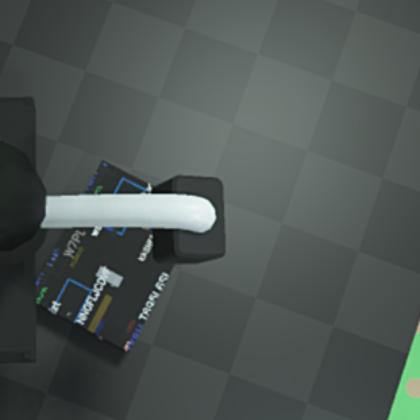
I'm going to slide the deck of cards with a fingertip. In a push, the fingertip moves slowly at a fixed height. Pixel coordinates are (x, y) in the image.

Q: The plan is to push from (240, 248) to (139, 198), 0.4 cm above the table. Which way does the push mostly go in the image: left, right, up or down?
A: left

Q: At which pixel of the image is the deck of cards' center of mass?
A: (114, 257)

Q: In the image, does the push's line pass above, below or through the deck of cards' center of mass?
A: Above it

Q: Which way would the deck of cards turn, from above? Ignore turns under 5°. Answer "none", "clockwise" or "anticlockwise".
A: anticlockwise
